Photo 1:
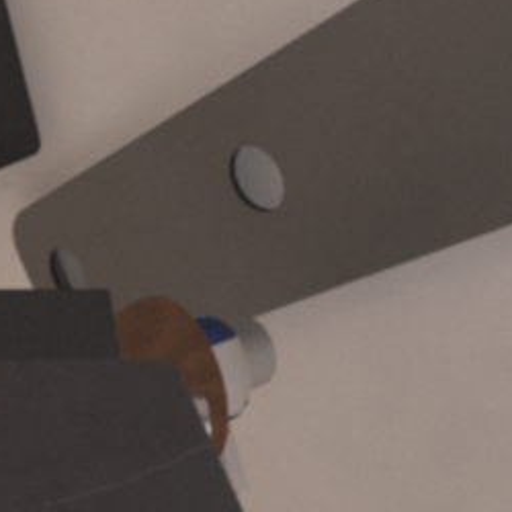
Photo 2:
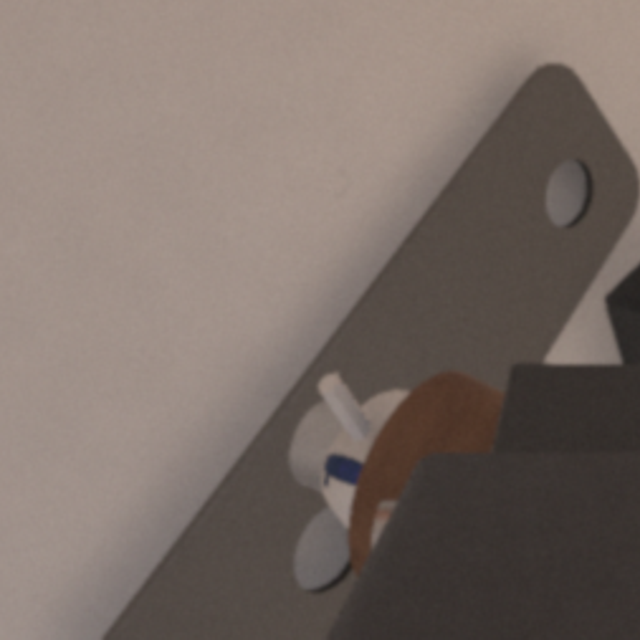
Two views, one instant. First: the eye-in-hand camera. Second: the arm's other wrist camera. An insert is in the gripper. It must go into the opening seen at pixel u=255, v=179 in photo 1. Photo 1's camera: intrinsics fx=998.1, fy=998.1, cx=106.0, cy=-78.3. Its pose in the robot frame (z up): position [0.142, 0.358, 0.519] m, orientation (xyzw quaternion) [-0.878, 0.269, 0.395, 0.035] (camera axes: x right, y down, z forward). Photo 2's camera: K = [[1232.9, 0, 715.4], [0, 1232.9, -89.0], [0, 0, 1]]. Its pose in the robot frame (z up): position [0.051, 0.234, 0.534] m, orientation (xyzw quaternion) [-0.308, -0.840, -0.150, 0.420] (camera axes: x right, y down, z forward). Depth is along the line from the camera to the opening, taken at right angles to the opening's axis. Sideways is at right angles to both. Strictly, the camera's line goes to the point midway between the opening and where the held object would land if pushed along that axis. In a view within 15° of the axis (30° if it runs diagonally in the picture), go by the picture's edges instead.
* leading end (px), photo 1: x=254, y=349
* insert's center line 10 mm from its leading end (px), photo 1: x=202, y=369
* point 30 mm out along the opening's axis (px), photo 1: x=121, y=251
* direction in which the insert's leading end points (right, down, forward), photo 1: [0.81, -0.03, 0.58]
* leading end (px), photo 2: x=319, y=440
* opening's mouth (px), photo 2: x=330, y=547
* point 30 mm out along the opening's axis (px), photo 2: x=494, y=628
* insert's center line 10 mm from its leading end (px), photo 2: x=385, y=465
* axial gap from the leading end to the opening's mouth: 11 mm
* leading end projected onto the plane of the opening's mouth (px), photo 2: x=262, y=416
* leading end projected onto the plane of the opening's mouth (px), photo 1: x=299, y=317
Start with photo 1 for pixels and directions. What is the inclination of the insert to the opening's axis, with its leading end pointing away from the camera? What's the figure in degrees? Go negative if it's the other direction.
-3
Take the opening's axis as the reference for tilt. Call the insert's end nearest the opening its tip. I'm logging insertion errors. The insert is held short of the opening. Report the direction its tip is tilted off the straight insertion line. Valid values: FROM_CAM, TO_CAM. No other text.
TO_CAM
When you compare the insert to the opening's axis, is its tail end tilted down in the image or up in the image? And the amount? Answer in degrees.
up, 10 degrees
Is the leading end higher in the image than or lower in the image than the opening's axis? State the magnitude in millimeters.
lower, 21 mm
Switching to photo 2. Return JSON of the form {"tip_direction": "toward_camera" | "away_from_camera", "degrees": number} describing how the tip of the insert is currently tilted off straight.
{"tip_direction": "toward_camera", "degrees": 11}
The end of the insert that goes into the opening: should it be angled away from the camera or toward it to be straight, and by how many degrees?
Away from the camera, 11°
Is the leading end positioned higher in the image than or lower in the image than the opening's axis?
higher
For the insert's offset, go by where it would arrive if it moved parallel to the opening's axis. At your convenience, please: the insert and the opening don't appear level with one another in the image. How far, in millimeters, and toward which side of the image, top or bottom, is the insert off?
Toward the top, 10 mm
